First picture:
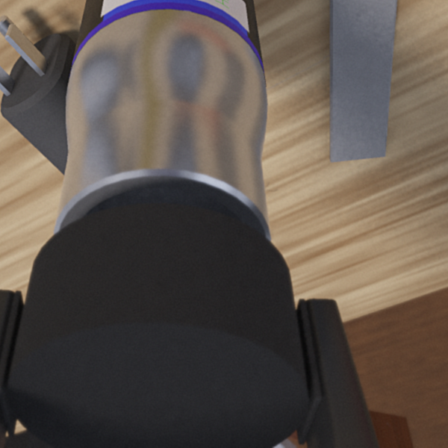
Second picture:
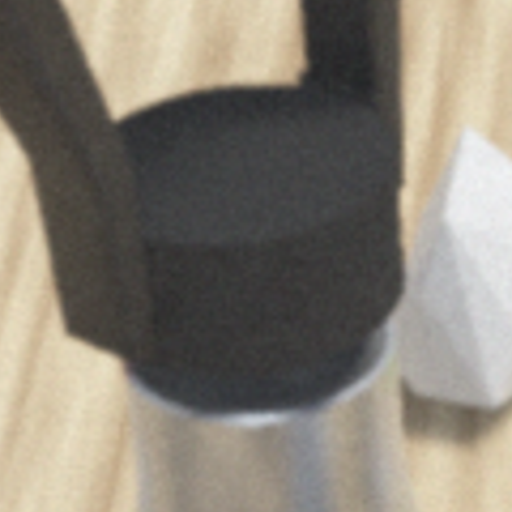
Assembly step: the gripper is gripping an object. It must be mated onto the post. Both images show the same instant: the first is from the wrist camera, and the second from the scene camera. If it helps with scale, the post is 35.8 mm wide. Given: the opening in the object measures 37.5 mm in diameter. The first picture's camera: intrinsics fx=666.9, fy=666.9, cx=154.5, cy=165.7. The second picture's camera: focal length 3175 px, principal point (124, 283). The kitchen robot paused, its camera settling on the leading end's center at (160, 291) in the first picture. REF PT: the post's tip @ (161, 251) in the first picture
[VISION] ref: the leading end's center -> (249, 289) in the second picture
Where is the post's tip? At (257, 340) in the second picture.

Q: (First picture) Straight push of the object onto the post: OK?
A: Yes. It's lined up and straight, so push it straight on.
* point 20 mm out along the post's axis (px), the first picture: (158, 359)
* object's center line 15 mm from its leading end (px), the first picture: (157, 379)
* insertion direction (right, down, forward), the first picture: [0.03, -0.68, 0.73]
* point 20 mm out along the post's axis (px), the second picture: (244, 209)
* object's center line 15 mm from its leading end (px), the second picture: (238, 189)
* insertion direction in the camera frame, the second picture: [0.11, 0.84, 0.53]
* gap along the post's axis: 8 mm
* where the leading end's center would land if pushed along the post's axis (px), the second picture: (254, 339)
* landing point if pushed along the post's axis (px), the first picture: (161, 253)
